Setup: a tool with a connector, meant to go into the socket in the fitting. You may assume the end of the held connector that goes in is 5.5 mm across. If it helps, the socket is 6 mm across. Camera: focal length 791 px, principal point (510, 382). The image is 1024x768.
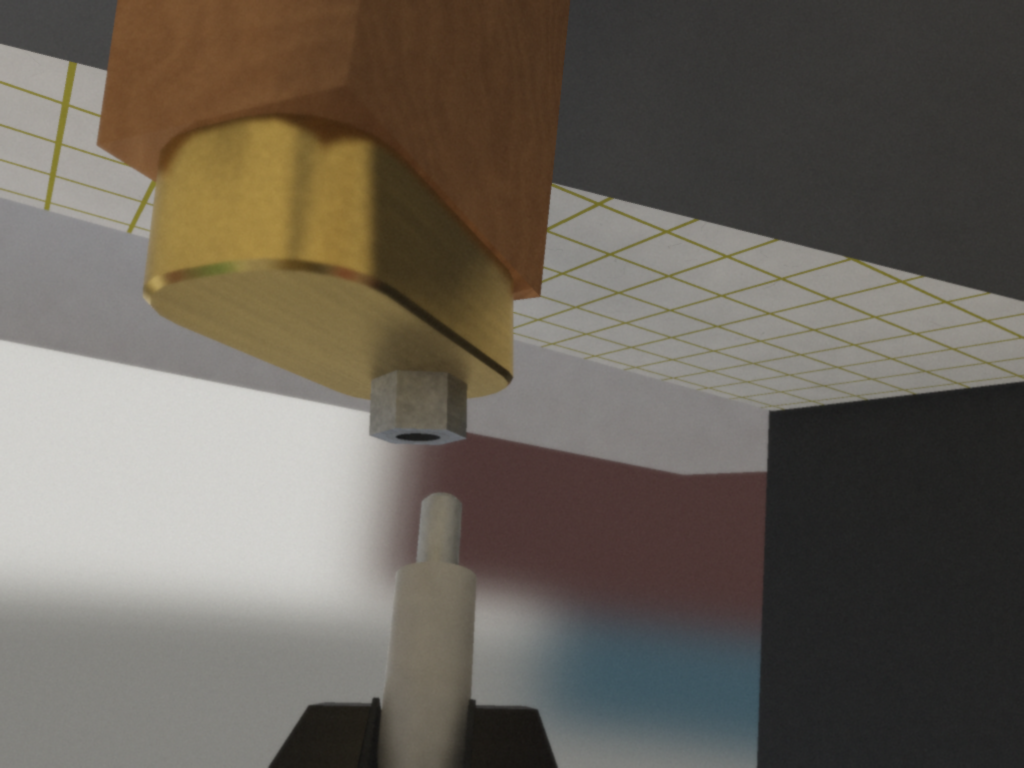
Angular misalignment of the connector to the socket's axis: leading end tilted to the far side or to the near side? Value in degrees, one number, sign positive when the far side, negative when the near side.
19
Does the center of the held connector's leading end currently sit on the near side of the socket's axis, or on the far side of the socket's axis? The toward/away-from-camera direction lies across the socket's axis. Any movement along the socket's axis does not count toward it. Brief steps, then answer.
Leading end at (442, 498), socket at (418, 437)
Gap along the axis ≈ 7.8 mm
Pushed straight in, it lands at (443, 442)
Its miss has a component of 4.7 px to the far side
Scale that way ≈ 1.33 px/mm
Offset = 4.7 / 1.33 = 3.5 mm
Answer: far side
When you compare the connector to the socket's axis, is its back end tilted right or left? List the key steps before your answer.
Leading end at (442, 498)
30 mm back along its center line: (424, 736)
If it were straight, that would be at (437, 736)
The difference has a component of 13.8 px left
At about 8.31 px/mm, that's 13.8 / 8.31 = 1.7 mm
Its back end leans asin(1.7 / 30) = 3° that way, so its leading end points right
Answer: left
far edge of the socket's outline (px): (418, 441)
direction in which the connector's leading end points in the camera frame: [0.02, -0.83, 0.56]
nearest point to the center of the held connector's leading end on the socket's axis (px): (416, 495)
